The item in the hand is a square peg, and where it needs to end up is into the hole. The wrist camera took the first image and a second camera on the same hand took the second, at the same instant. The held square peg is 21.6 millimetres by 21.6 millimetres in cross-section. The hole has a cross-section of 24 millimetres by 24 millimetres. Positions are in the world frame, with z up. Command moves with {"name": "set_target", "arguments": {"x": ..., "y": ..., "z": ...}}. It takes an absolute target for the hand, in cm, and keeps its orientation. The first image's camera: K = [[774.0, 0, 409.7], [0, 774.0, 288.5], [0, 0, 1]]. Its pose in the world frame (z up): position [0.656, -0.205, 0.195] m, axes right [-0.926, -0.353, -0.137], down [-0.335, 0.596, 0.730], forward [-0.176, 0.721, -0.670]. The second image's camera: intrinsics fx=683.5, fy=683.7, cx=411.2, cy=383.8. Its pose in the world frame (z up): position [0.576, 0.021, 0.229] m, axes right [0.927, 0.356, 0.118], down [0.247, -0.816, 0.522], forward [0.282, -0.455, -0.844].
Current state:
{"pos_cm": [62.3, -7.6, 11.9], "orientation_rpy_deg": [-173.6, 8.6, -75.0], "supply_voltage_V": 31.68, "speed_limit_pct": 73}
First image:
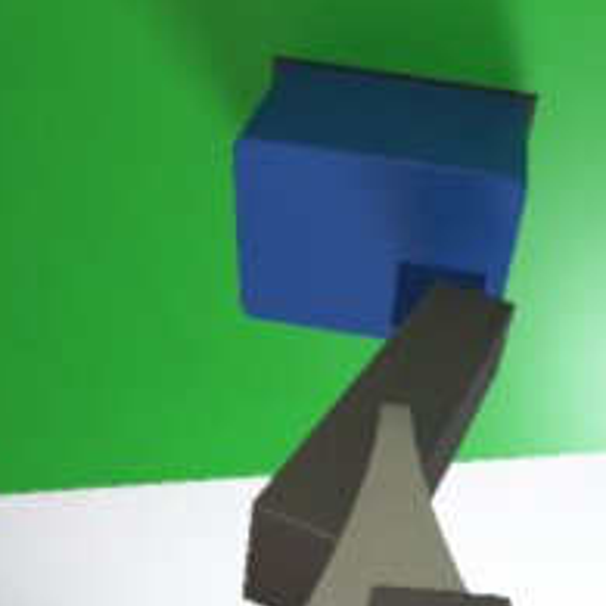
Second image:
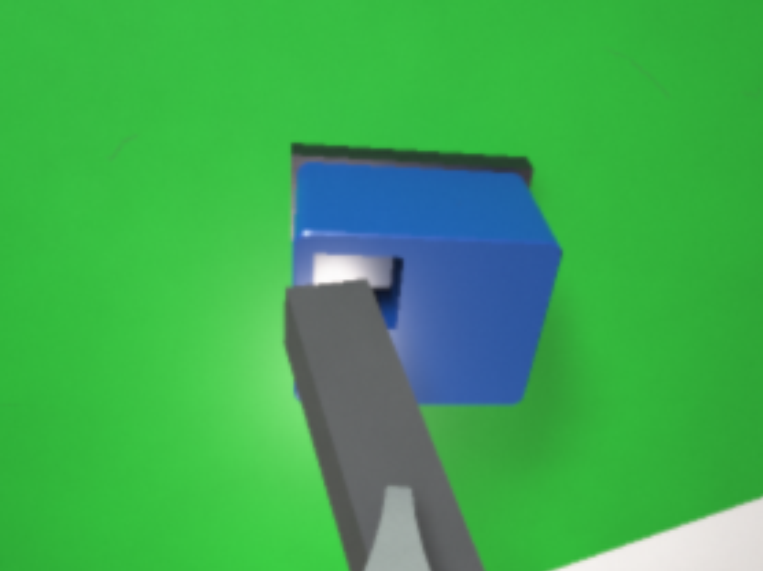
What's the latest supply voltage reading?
31.68 V
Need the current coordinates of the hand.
[62.3, -7.6, 11.9]
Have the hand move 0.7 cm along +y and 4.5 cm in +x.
{"name": "set_target", "arguments": {"x": 66.8, "y": -6.9, "z": 11.9}}
